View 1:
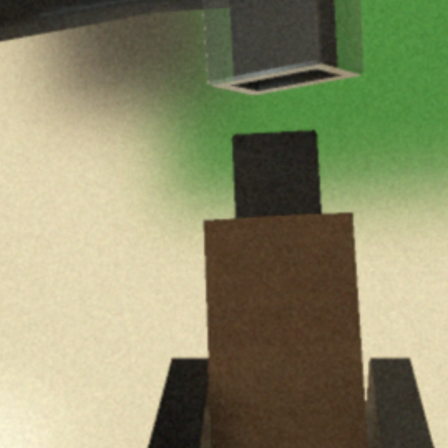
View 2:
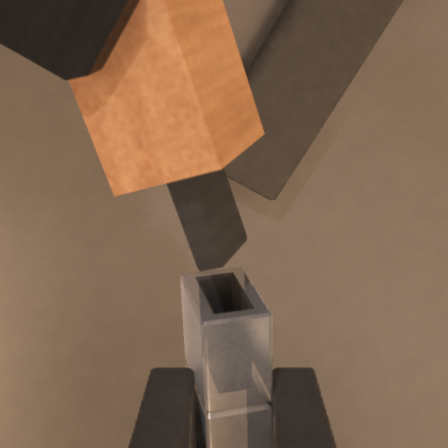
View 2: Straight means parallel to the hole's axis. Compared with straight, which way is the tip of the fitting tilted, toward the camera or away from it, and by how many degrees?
Toward the camera, 7°
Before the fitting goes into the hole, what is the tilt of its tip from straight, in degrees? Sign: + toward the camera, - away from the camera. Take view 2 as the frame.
+7°
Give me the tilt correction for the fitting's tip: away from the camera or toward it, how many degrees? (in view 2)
Away from the camera, 7°
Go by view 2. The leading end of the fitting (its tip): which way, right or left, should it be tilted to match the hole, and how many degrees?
Left, 17°
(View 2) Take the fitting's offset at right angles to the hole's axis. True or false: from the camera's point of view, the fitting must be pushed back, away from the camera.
True
